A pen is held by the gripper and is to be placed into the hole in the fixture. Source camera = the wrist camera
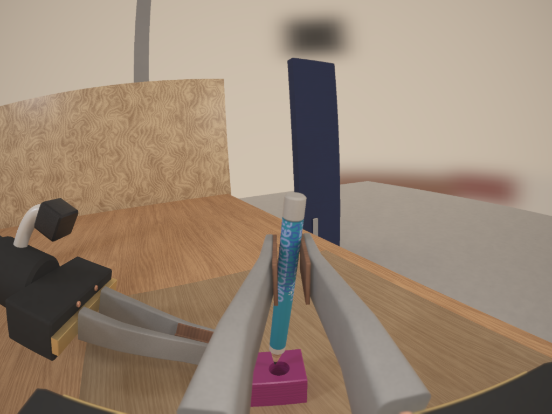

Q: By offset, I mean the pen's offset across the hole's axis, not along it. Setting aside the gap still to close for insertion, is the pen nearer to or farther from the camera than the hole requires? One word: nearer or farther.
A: farther

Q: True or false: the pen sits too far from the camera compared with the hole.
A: True

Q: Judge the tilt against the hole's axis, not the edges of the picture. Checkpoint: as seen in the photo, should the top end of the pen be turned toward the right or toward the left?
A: left

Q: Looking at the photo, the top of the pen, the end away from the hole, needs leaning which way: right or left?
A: left

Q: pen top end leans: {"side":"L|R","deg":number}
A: {"side":"R","deg":7}

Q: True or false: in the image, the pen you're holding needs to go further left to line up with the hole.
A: False

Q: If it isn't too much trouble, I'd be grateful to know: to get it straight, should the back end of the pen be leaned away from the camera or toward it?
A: Away

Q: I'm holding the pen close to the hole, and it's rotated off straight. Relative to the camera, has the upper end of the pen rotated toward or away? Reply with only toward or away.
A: toward

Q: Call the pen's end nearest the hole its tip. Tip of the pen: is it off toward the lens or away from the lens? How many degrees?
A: Away from the lens, 7°
